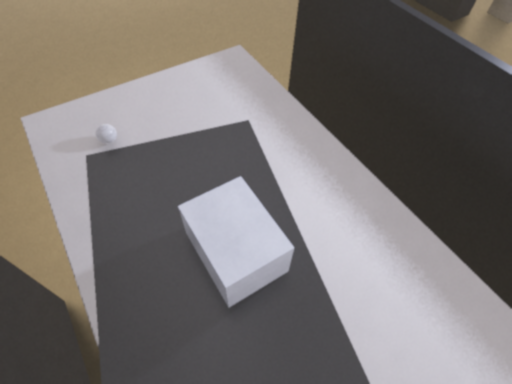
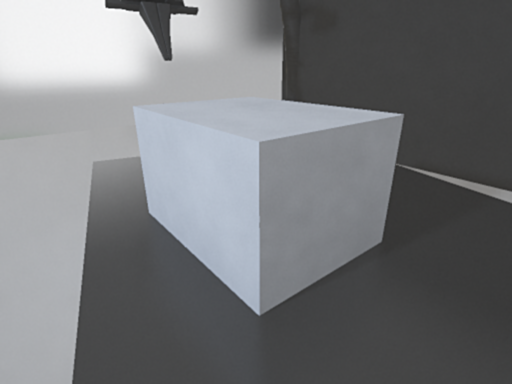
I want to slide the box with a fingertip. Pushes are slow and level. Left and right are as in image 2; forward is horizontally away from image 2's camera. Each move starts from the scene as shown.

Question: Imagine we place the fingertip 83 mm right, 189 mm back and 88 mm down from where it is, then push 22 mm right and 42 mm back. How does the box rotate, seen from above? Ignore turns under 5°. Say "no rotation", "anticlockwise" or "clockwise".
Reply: no rotation

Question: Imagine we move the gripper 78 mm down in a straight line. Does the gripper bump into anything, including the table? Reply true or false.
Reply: false
